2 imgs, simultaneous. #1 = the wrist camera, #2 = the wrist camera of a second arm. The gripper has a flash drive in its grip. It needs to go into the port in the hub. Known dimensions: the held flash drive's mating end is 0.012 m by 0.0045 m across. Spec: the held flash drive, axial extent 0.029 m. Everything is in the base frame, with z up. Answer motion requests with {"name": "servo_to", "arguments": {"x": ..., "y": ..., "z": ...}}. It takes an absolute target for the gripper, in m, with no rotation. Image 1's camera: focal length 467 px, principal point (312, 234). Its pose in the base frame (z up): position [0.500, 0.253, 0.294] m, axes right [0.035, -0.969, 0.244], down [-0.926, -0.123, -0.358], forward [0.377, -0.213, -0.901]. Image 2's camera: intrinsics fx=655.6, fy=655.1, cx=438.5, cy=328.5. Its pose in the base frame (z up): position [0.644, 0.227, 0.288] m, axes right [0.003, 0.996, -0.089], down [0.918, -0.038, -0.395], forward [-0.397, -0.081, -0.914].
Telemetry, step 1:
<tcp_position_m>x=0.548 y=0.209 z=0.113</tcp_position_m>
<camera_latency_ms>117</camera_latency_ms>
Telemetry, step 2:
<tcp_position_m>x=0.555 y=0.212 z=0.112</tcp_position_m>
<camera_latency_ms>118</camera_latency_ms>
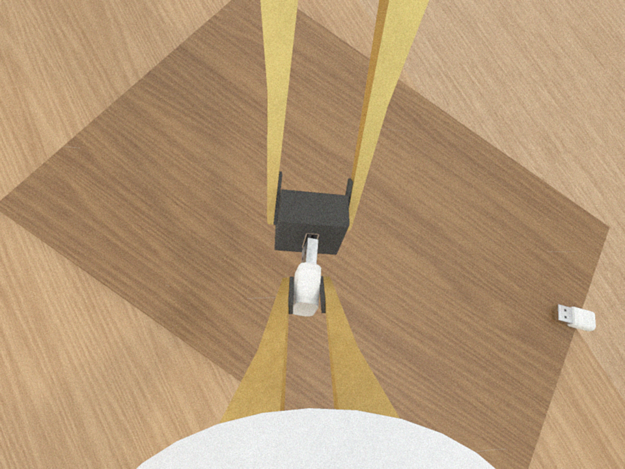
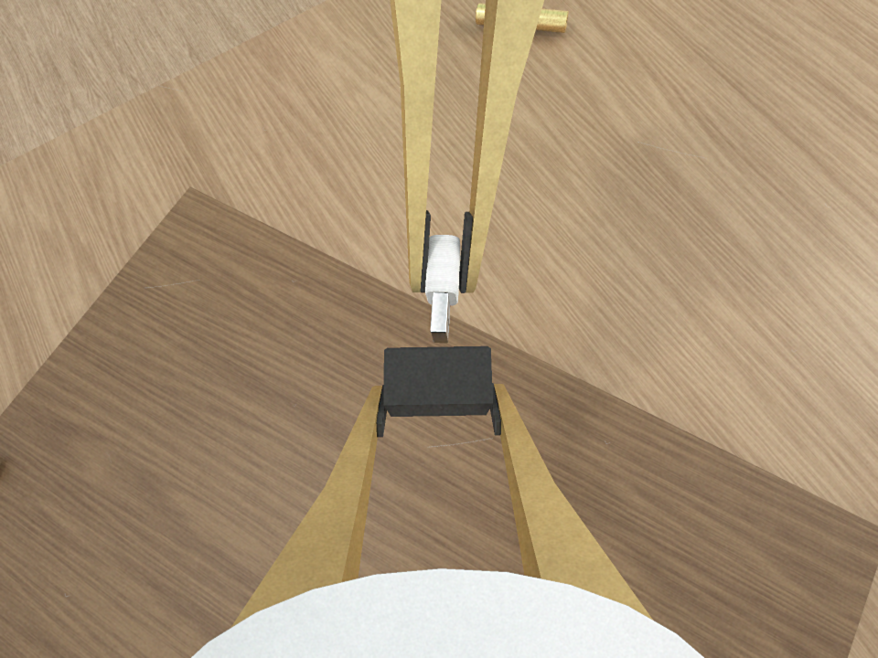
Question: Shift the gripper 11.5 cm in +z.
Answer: {"name": "servo_to", "arguments": {"x": 0.555, "y": 0.212, "z": 0.227}}
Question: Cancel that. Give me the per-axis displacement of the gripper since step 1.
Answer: x=0.007 y=0.003 z=-0.001
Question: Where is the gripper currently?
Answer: x=0.555 y=0.212 z=0.112
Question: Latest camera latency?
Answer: 118 ms
